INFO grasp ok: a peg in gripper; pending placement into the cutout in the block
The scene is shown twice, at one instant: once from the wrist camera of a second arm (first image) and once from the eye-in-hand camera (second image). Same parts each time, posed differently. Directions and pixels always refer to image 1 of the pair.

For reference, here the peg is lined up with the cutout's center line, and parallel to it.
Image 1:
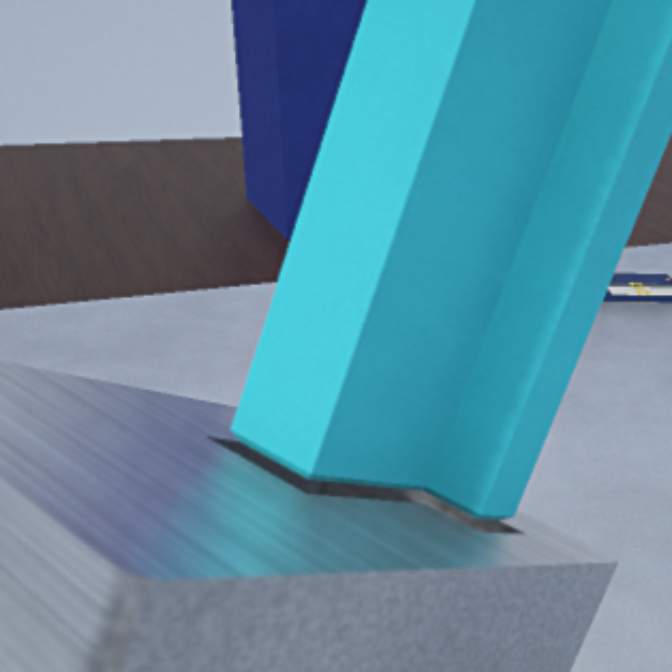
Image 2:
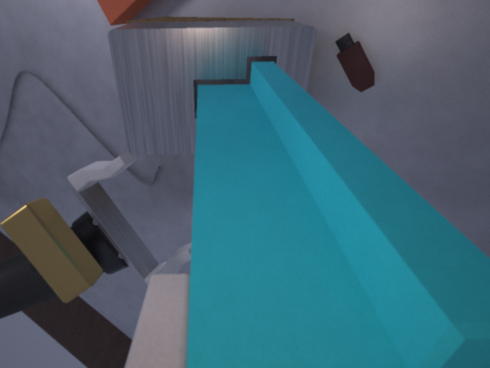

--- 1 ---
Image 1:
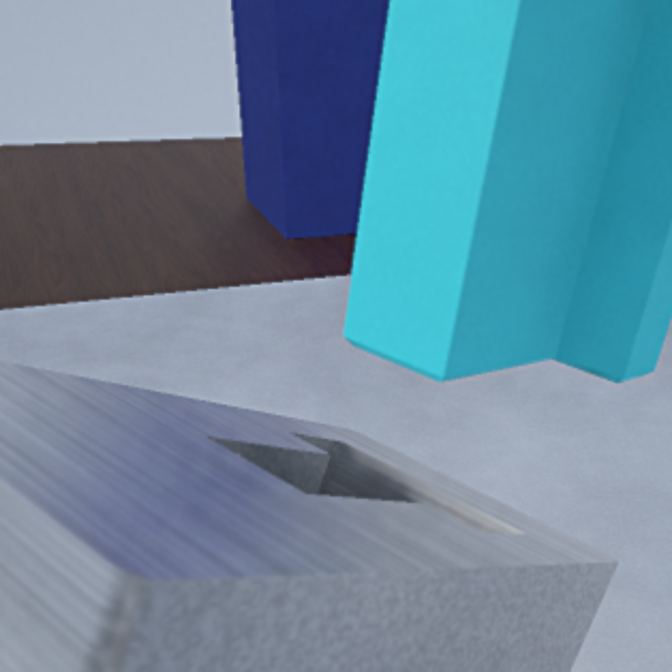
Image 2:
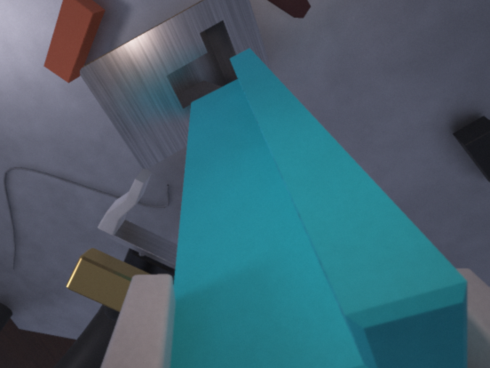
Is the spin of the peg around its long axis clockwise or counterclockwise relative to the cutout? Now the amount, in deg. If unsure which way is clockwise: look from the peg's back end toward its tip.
2° counterclockwise
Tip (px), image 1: (476, 350)
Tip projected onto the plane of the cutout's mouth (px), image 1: (416, 507)
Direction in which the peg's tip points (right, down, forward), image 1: [-0.18, 0.87, 0.46]

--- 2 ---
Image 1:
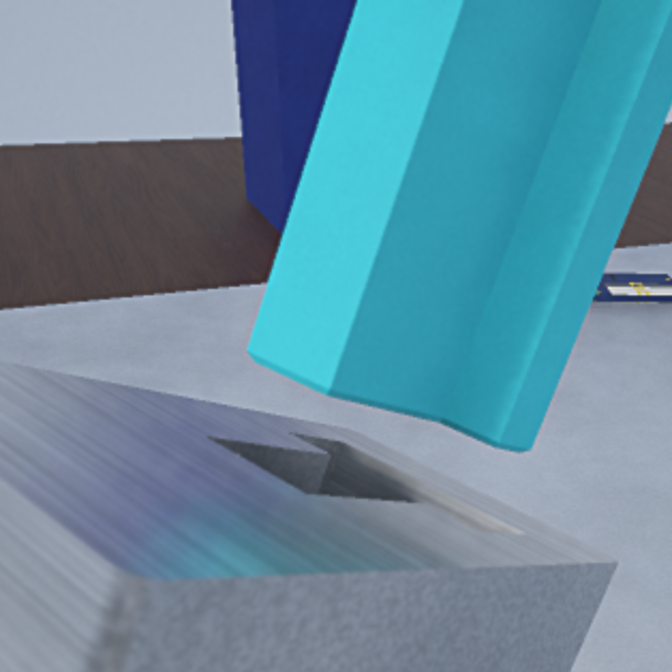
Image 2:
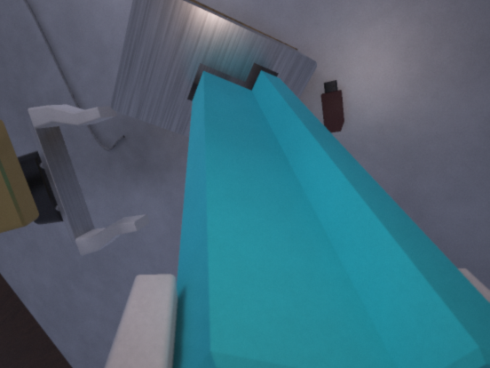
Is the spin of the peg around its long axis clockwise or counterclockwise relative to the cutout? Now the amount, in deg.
0°
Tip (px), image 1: (370, 399)
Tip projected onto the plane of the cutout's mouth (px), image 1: (344, 471)
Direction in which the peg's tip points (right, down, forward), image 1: [-0.35, 0.91, 0.21]

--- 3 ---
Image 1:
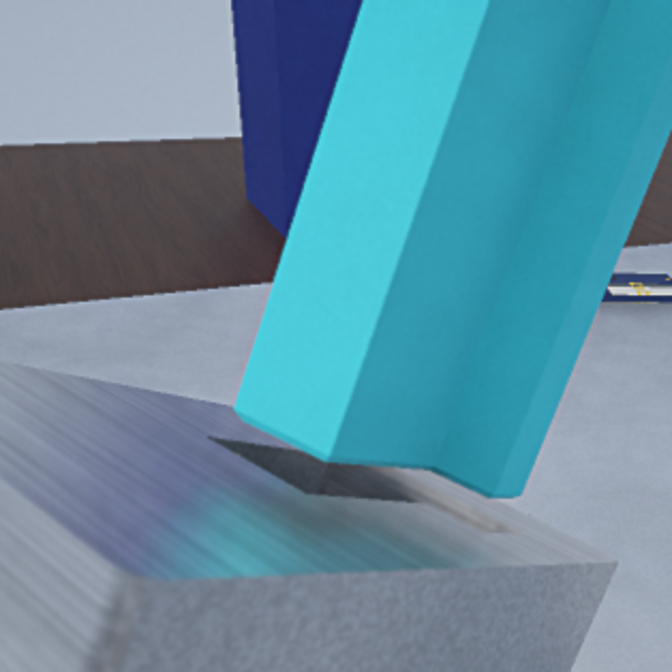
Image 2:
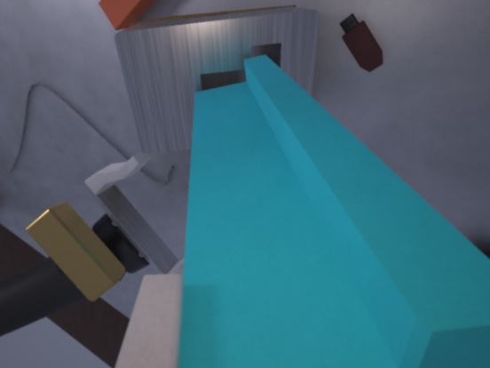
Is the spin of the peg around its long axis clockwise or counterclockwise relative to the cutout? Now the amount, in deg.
6° counterclockwise
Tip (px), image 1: (359, 449)
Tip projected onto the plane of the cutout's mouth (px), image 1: (348, 481)
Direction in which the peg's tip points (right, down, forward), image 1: [-0.35, 0.91, 0.22]

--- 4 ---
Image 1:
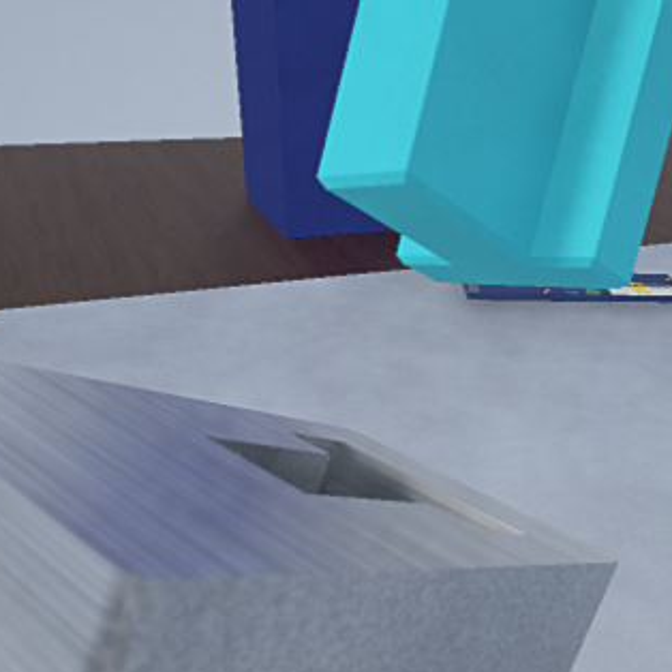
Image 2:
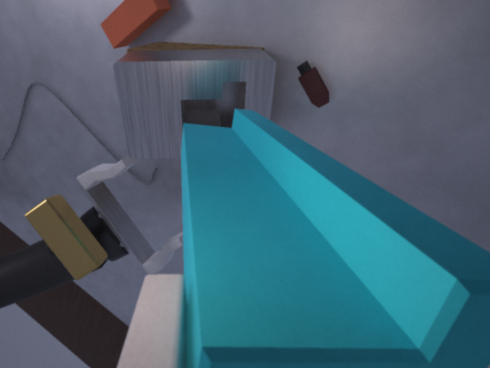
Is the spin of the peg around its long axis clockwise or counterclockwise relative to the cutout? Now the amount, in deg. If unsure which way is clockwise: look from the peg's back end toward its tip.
8° clockwise
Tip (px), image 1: (450, 241)
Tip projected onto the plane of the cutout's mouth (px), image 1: (363, 481)
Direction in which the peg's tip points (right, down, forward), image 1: [-0.25, 0.97, 0.06]

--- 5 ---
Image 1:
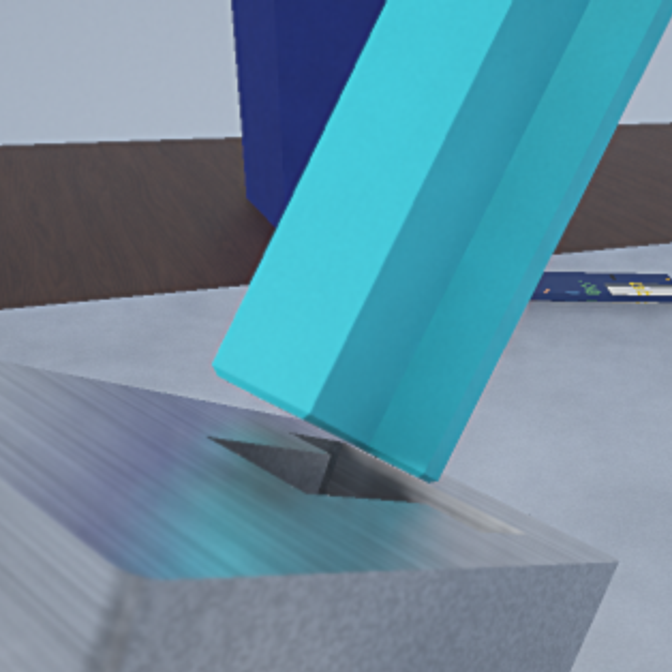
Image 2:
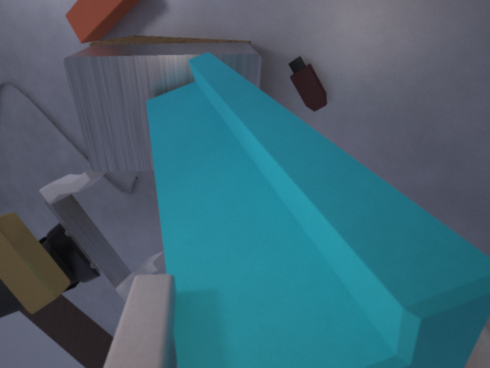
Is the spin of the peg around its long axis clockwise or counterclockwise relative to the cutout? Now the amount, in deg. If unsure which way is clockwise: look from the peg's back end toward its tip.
17° counterclockwise
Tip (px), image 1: (306, 421)
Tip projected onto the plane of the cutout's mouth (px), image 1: (298, 447)
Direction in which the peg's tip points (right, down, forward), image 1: [-0.45, 0.89, 0.05]
